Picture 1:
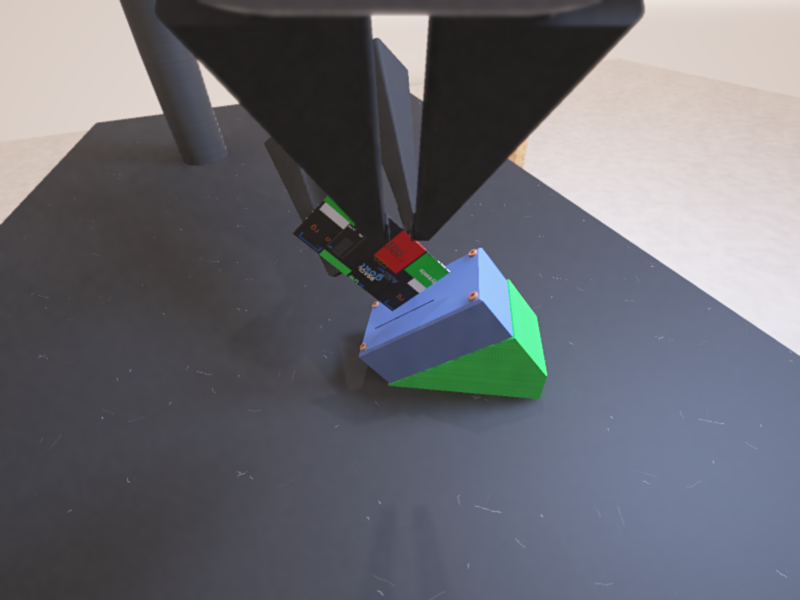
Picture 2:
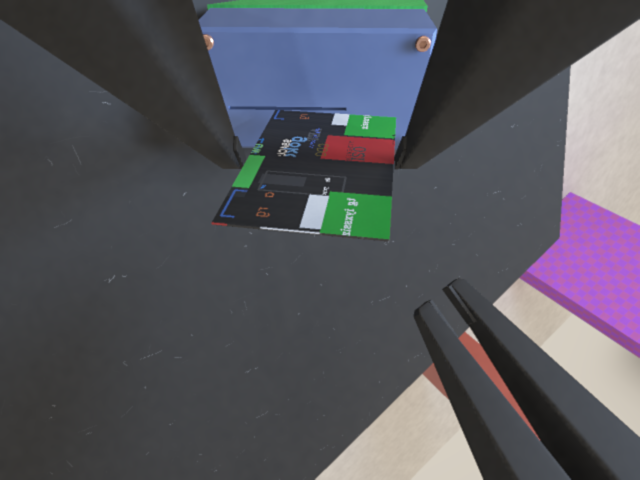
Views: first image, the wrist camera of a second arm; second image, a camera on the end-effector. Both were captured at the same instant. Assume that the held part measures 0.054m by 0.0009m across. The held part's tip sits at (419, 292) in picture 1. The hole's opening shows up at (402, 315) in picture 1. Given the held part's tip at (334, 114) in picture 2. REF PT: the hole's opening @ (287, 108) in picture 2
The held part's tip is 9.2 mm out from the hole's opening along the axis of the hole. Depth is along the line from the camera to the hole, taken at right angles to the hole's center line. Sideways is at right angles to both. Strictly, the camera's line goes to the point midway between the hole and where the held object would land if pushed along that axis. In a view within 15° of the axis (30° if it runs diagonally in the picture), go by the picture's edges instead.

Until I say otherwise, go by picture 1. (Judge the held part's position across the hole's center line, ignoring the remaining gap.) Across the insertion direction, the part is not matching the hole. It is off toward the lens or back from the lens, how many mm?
Toward the lens, 10.9 mm.

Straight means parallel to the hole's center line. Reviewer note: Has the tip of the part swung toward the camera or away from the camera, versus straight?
The tip has swung 3.7° toward the camera.

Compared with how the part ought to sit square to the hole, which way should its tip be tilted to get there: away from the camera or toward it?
Away from the camera

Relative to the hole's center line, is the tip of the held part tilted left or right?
Right

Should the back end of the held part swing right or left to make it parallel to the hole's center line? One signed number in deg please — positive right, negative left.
6.2
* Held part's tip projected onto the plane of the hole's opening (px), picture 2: (334, 106)
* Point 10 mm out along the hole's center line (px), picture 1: (393, 306)
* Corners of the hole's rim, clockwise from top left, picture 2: (230, 106), (344, 107), (344, 110), (230, 109)
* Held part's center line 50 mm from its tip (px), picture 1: (363, 245)
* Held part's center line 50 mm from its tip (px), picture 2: (317, 171)
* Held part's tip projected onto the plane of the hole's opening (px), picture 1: (427, 301)
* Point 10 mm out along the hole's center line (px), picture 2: (285, 117)

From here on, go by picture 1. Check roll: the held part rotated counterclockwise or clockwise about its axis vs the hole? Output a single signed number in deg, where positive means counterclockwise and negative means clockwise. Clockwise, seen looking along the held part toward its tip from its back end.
0.0
